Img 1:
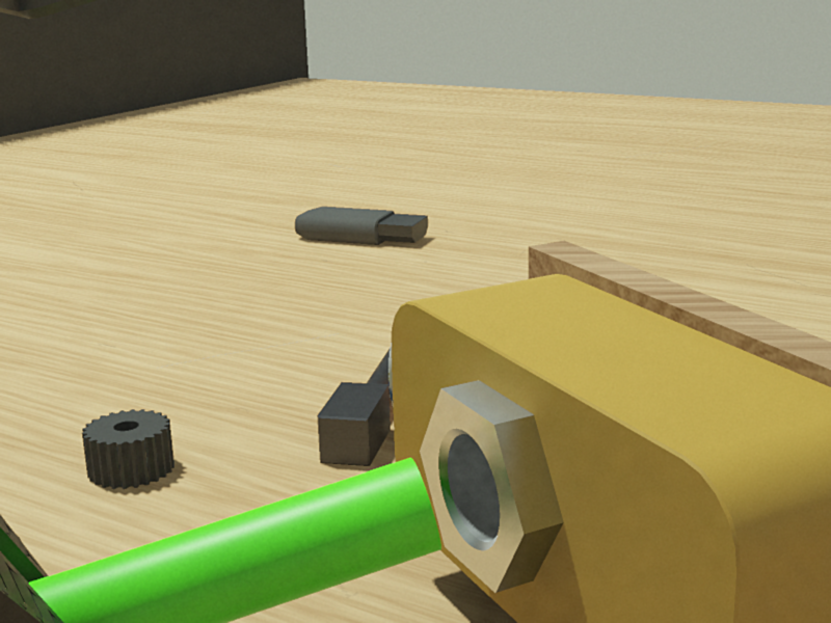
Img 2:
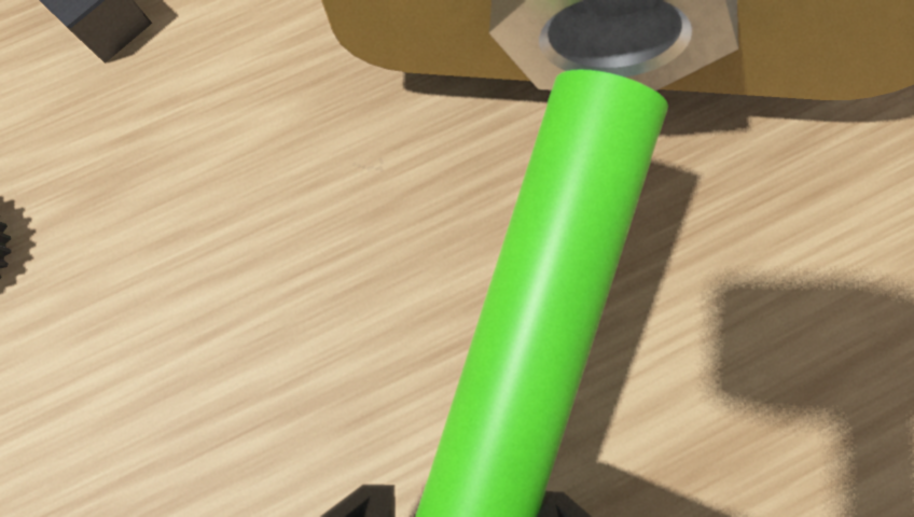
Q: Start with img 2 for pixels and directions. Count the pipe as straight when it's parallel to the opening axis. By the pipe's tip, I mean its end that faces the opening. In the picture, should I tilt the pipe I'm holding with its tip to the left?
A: Yes
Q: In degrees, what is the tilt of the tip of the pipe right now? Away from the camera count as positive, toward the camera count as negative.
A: -9.1°
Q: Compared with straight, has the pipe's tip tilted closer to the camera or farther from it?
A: Closer to the camera.
